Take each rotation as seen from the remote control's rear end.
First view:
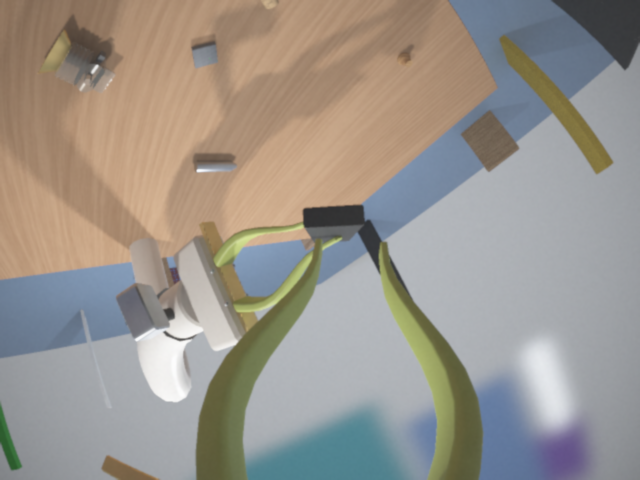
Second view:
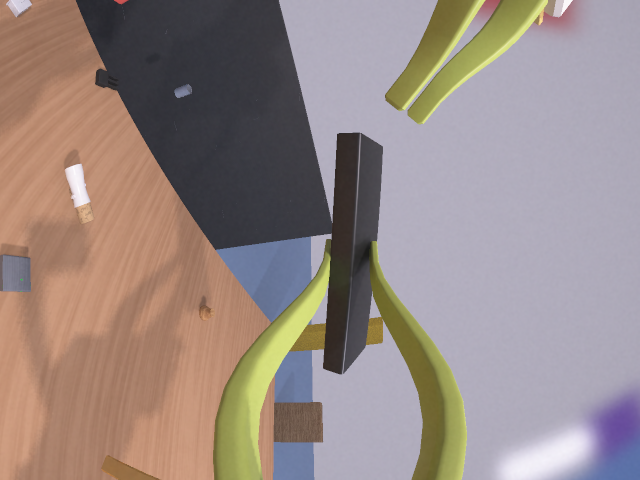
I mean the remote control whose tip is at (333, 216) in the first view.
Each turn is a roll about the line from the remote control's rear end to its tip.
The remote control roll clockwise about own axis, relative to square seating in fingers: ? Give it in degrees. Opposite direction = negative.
-22.5
